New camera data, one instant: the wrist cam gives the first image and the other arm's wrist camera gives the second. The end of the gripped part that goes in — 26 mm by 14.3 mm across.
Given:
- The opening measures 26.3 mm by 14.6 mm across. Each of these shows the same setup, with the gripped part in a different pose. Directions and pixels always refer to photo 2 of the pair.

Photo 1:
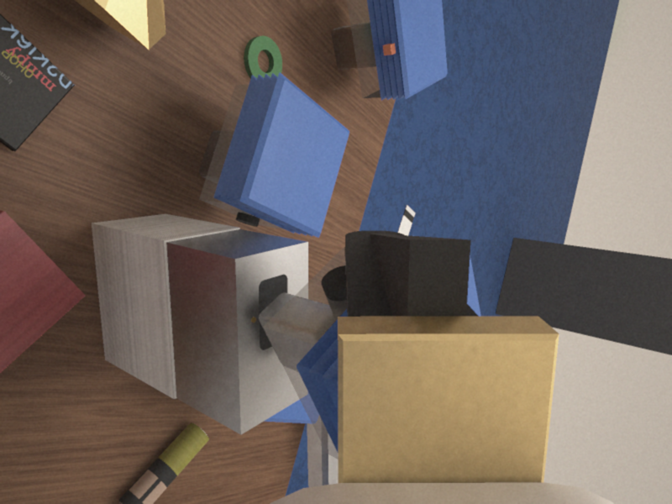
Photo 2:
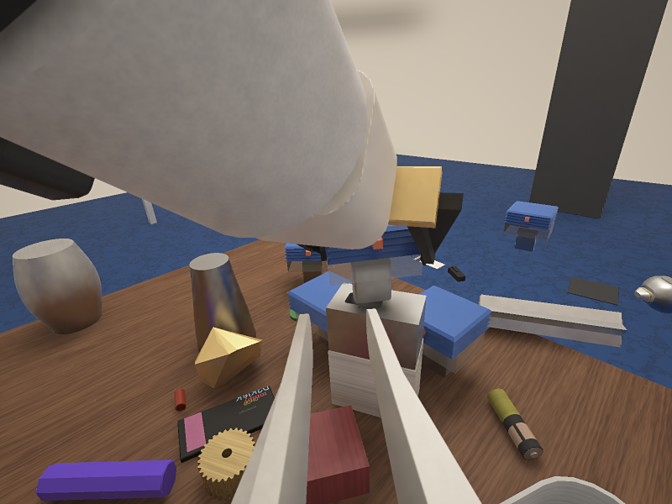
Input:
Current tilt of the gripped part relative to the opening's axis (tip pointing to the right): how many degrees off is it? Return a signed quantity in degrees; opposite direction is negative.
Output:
2

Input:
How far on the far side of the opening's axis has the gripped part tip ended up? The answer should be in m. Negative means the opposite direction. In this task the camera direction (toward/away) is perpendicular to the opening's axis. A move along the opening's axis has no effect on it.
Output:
-0.001

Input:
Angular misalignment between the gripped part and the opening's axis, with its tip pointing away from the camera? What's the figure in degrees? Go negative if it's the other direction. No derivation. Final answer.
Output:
2

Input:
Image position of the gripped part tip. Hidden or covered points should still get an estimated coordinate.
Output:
(371, 296)

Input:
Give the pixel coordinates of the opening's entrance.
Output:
(364, 300)

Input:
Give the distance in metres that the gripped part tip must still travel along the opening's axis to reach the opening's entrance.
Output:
0.004 m

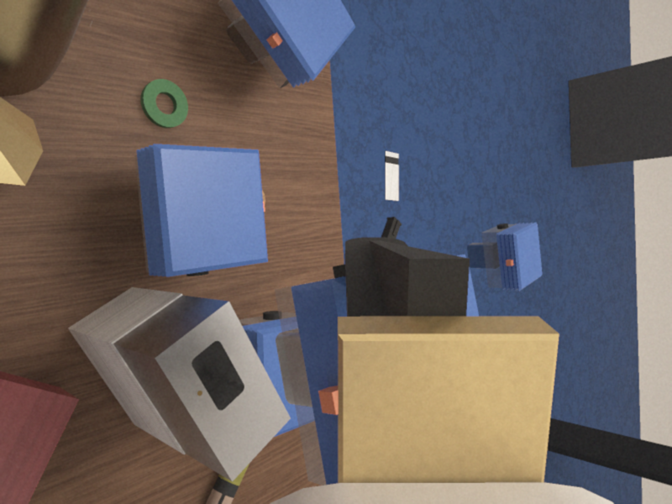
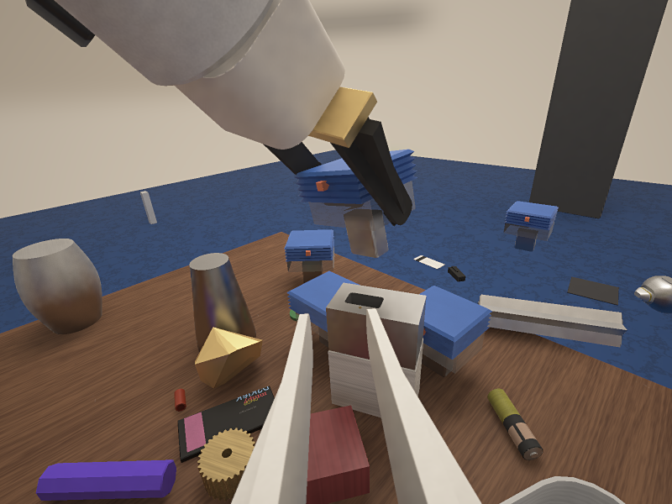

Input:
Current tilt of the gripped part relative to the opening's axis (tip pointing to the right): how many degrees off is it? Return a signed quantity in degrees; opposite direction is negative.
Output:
10

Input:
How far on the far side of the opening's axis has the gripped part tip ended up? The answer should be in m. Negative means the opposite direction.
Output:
0.014

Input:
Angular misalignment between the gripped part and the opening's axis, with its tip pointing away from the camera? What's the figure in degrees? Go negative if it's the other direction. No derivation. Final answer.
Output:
-3

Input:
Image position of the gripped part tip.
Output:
(369, 251)

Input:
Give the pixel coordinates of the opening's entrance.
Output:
(364, 300)

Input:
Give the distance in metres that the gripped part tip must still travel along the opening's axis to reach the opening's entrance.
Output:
0.032 m

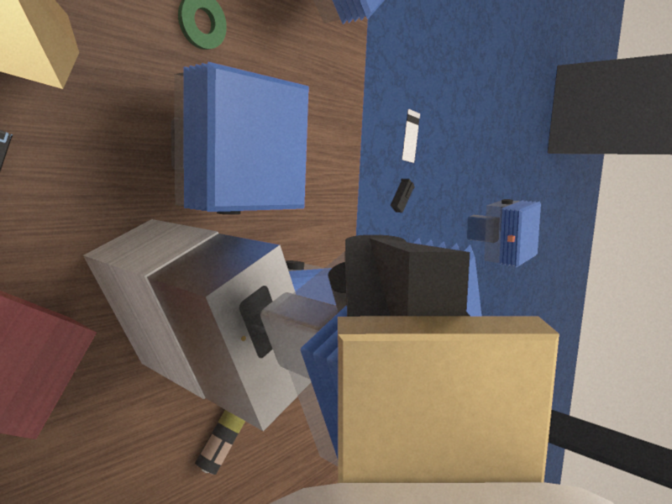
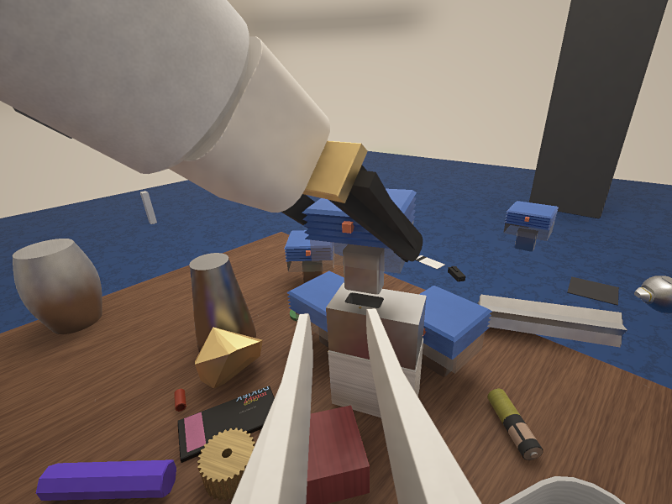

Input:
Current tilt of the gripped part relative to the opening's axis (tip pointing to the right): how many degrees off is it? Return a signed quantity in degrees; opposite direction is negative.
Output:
0

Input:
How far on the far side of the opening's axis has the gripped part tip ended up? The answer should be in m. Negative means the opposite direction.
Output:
0.000

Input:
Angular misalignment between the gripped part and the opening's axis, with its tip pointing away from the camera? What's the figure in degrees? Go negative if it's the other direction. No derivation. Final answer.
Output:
0

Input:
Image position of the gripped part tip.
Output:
(364, 287)

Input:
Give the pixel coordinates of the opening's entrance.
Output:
(364, 300)

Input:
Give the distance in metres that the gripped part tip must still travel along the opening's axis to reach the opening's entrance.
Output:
0.011 m

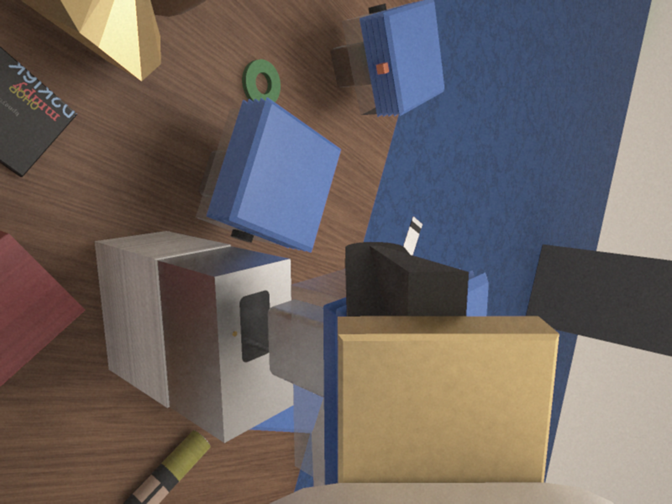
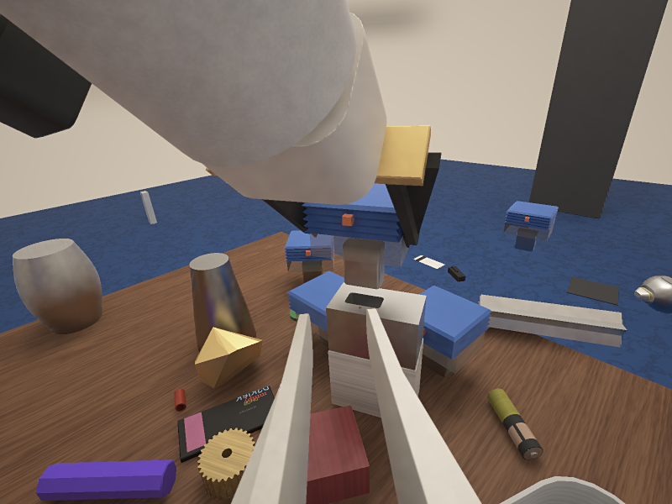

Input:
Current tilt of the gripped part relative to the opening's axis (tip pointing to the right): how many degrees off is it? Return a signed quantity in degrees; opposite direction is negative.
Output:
0

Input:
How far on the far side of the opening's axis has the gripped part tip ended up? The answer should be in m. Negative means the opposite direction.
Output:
0.000

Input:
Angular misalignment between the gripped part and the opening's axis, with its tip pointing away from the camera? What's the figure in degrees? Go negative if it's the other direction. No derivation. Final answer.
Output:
0

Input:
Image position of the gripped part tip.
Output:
(364, 282)

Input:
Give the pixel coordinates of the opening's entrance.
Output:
(364, 300)

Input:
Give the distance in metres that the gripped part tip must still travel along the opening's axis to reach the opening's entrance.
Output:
0.015 m
